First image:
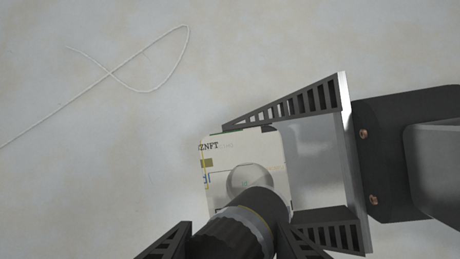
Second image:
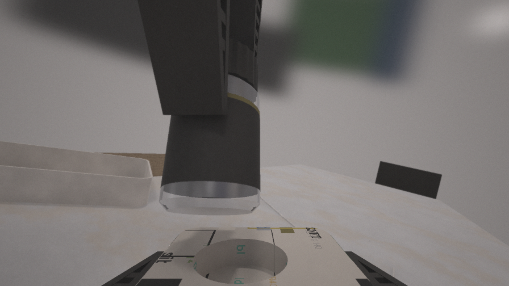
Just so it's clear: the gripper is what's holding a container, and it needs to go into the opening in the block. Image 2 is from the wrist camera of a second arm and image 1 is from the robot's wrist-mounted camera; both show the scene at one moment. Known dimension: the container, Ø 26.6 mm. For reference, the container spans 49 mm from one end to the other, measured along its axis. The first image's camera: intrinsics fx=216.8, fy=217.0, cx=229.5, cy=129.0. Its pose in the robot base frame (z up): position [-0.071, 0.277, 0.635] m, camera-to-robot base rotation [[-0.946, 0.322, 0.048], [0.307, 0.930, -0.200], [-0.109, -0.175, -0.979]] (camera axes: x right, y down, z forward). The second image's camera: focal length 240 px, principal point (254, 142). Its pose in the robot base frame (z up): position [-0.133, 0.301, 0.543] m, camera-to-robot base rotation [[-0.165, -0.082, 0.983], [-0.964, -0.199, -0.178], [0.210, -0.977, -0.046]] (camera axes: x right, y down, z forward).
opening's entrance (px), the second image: (240, 257)
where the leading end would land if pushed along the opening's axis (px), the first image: (264, 197)

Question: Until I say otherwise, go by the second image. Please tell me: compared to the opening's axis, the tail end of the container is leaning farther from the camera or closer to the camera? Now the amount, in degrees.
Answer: 20.6 degrees farther
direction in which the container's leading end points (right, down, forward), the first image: [0.47, -0.09, 0.88]
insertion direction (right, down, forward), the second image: [0.00, 1.00, -0.01]
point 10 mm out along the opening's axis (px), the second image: (240, 223)
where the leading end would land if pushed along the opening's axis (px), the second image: (210, 269)
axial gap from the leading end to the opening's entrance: 15.3 mm
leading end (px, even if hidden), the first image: (264, 208)
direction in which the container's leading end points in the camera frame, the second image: [0.00, 0.93, -0.36]
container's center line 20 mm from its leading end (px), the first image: (249, 228)
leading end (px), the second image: (210, 211)
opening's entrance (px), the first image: (249, 186)
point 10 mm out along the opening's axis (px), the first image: (248, 191)
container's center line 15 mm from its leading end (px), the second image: (214, 158)

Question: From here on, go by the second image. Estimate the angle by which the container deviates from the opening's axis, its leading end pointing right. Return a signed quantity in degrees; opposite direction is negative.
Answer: -2.6

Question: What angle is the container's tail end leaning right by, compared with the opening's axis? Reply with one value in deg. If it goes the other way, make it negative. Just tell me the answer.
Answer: 2.6

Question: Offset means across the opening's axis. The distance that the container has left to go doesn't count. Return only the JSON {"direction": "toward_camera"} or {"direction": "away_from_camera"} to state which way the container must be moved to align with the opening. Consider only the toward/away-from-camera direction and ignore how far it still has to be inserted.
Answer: {"direction": "away_from_camera"}
